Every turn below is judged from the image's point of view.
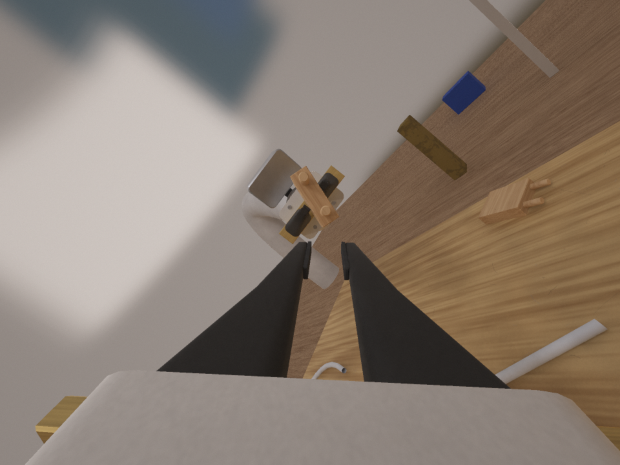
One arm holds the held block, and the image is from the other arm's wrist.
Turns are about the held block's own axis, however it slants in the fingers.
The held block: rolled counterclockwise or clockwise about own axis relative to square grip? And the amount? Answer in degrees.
19 deg clockwise
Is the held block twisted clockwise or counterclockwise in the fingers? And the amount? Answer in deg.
19 deg clockwise
